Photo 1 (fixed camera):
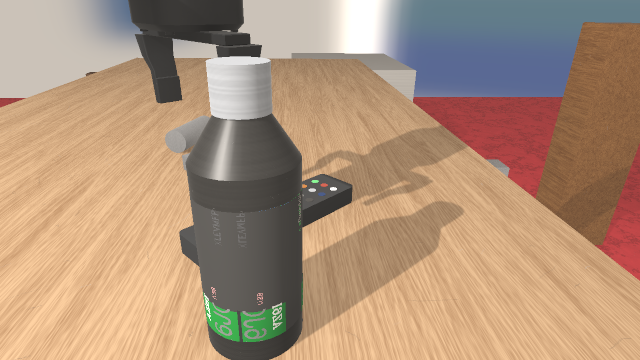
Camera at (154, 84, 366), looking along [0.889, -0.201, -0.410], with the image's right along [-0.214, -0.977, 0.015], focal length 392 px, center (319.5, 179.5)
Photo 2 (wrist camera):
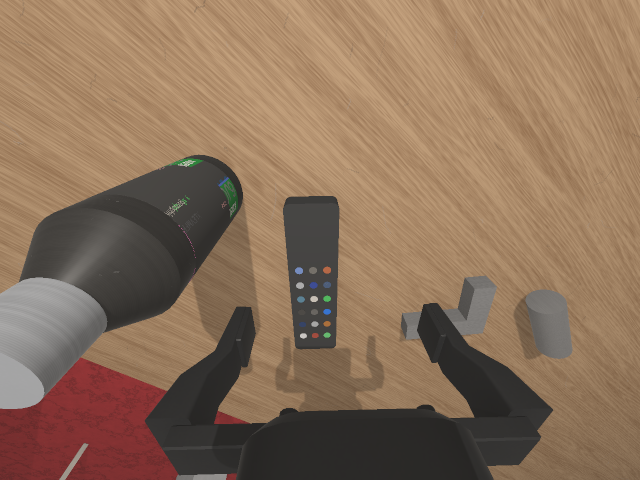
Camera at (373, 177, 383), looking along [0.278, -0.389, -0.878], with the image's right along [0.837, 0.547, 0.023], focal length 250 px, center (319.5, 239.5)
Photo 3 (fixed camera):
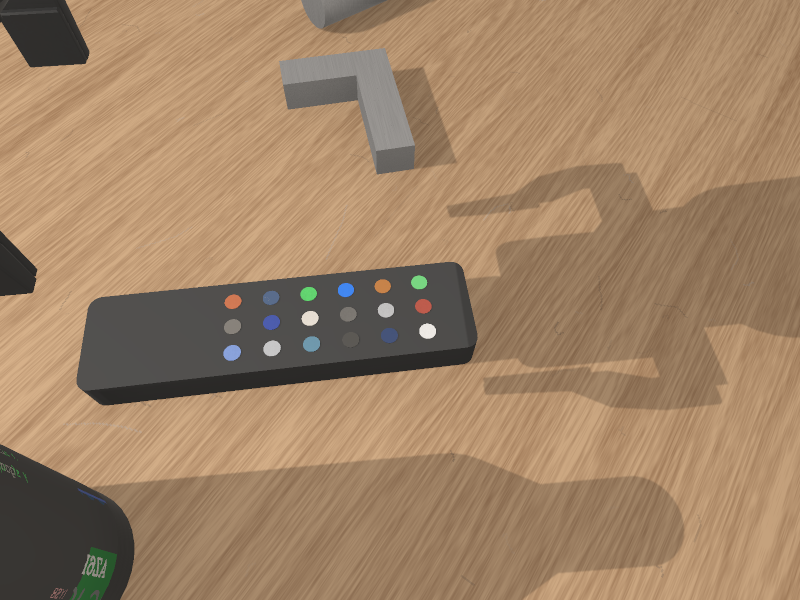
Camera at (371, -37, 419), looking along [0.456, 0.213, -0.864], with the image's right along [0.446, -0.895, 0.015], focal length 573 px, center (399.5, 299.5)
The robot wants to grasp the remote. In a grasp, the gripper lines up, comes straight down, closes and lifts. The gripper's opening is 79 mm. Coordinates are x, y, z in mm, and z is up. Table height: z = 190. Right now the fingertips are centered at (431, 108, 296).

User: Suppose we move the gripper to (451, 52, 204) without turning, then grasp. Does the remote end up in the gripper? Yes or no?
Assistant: Yes

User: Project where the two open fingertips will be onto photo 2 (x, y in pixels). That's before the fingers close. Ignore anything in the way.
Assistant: (268, 289) and (355, 287)

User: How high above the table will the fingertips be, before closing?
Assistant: 14 mm
